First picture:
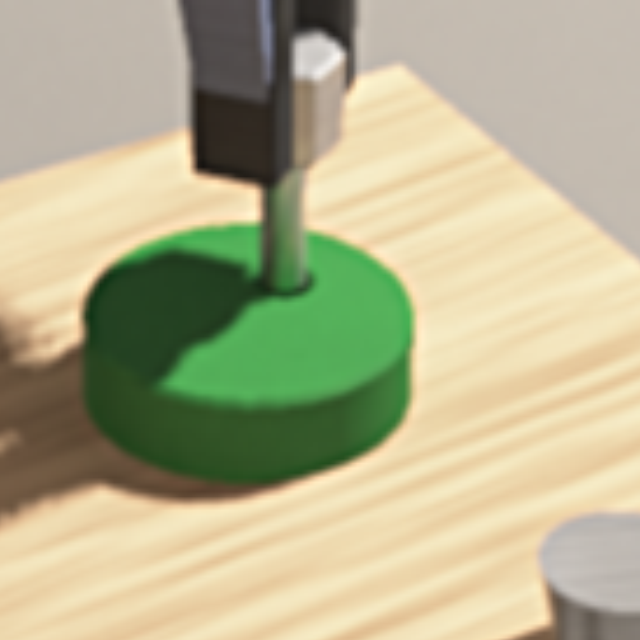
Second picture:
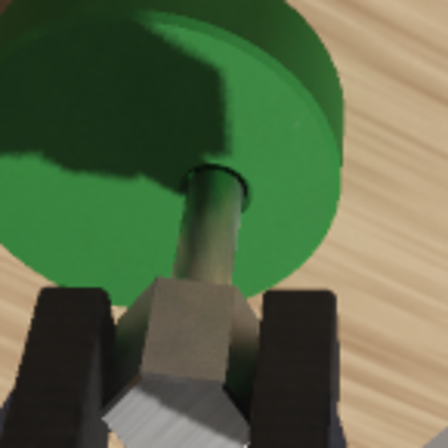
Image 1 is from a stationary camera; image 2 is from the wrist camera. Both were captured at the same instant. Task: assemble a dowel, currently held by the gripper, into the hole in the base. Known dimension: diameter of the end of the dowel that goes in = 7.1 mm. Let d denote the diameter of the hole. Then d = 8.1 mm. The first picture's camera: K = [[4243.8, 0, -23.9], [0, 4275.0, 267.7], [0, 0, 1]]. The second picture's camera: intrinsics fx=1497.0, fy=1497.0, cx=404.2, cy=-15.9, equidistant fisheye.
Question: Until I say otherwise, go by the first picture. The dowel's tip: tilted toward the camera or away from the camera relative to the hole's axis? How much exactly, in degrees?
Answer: 0°
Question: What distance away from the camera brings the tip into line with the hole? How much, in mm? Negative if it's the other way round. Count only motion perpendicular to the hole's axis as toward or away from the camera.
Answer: -0.1
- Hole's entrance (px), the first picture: [284, 280]
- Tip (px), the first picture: [282, 279]
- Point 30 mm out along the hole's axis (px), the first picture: [285, 107]
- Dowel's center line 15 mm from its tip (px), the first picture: [282, 193]
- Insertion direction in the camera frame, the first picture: [0.03, 0.84, 0.54]
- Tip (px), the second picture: [214, 191]
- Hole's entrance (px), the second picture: [215, 192]
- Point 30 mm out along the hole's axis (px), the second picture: [189, 365]
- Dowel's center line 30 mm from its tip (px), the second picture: [188, 364]
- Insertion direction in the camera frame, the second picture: [0.00, -0.54, 0.84]
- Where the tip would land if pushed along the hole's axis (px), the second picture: [215, 190]
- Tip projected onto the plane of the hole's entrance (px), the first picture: [282, 280]
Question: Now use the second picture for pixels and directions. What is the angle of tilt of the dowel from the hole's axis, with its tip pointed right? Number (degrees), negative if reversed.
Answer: 0
